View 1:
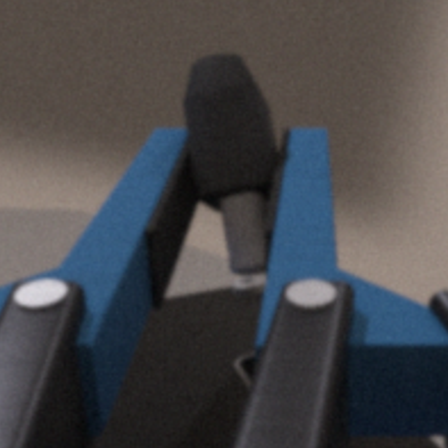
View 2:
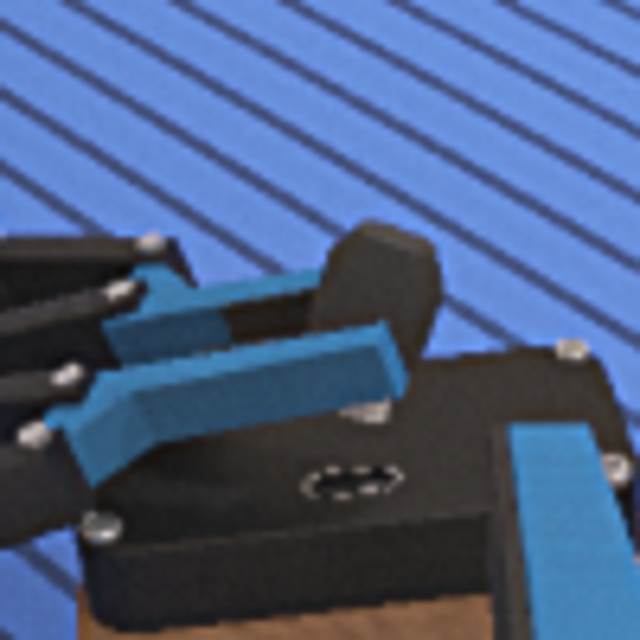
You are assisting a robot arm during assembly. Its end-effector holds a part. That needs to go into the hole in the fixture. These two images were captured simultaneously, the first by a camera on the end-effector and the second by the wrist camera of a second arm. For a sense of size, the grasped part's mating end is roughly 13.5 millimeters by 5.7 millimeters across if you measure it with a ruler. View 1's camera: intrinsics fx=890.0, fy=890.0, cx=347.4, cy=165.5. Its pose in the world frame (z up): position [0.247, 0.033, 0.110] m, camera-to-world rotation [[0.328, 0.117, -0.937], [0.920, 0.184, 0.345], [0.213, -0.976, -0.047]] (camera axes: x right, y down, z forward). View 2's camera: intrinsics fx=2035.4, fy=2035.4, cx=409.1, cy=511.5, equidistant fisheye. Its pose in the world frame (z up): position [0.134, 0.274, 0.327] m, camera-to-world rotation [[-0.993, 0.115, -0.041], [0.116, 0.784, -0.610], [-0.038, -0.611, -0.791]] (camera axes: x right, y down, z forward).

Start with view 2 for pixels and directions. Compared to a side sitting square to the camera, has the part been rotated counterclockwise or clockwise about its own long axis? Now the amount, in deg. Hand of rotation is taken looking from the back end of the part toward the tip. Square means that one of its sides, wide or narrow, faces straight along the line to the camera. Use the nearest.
Unclear from this view: probably between 32 degrees clockwise and 1 degree counterclockwise. A closer look or another angle would help.

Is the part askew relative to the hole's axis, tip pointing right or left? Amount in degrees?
Left, 20 degrees

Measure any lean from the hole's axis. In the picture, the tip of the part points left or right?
left

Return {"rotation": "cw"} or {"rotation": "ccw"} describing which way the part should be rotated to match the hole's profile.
{"rotation": "ccw"}

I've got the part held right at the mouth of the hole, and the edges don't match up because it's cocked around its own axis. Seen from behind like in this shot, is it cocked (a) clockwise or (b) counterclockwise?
a

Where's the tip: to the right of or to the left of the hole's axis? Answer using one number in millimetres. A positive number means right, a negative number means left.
0.2
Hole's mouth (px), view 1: x=267, y=370
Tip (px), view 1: x=257, y=271
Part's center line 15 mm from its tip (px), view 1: x=238, y=167
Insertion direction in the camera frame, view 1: [0.09, 0.98, 0.15]
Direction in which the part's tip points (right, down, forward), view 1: [0.19, 0.96, -0.18]
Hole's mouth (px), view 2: x=352, y=481
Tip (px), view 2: x=345, y=404
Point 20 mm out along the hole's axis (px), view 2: x=340, y=373
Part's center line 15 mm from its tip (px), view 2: x=370, y=322
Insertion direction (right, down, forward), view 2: [0.07, 0.83, 0.56]
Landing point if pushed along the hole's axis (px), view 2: x=353, y=481
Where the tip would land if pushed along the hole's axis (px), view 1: x=267, y=370
